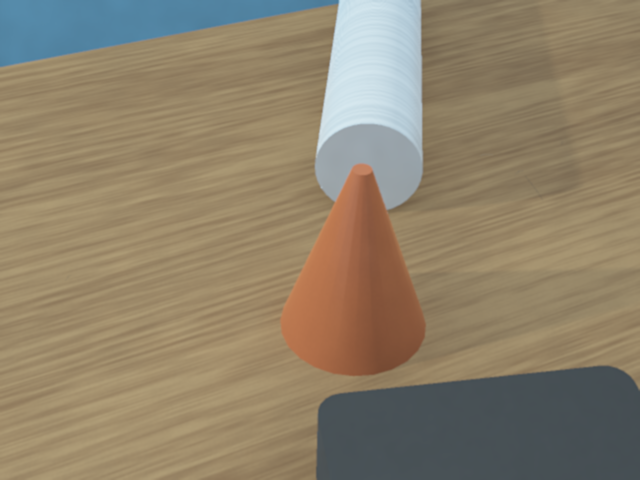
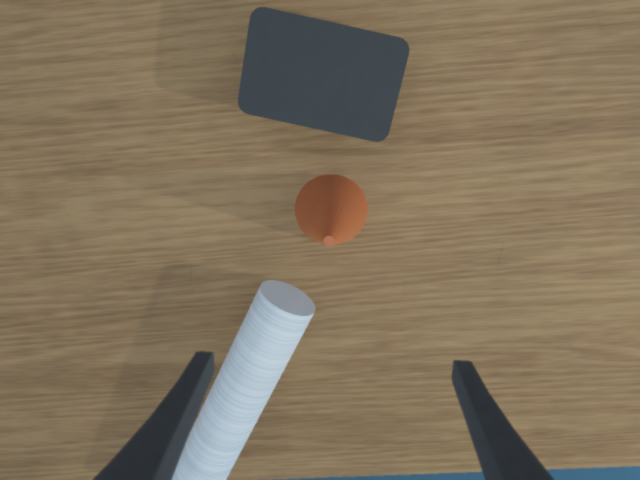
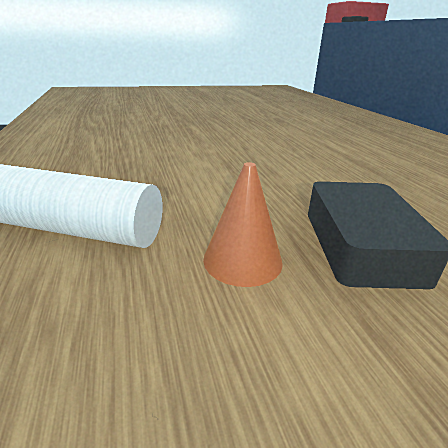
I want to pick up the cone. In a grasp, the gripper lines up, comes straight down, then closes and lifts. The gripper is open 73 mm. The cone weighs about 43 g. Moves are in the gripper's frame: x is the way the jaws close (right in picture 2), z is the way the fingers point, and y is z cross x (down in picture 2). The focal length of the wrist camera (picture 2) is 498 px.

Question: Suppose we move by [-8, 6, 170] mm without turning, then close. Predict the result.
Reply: It's held firmly, and lifts cleanly.
